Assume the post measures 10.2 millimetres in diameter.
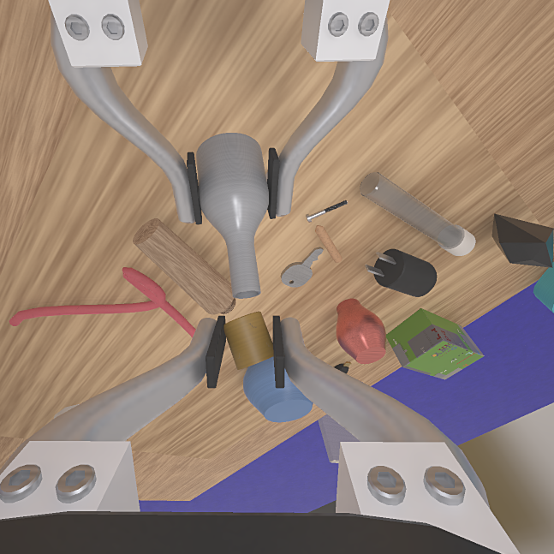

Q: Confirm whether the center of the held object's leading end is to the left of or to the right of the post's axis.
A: Left
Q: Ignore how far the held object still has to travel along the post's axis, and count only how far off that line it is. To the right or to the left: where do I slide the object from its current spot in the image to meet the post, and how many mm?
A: To the right, 2.8 mm
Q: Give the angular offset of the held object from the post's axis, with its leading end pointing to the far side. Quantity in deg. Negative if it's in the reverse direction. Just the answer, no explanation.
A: -6
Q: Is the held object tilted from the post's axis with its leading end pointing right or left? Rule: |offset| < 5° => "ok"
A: Left
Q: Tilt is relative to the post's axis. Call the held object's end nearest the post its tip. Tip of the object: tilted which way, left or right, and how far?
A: 13° to the left
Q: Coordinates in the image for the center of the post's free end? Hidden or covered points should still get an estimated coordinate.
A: (246, 294)
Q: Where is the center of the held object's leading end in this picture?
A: (241, 318)
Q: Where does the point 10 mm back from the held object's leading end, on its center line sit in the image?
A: (251, 347)
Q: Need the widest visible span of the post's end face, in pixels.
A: 29
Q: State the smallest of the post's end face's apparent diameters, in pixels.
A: 7
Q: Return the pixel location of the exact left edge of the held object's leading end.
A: (222, 325)
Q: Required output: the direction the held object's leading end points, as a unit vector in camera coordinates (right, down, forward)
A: [-0.35, -0.91, 0.24]
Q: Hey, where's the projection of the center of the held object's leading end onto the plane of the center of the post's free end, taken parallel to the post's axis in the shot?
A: (238, 295)
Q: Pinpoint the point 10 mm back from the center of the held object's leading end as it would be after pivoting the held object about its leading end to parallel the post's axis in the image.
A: (245, 348)
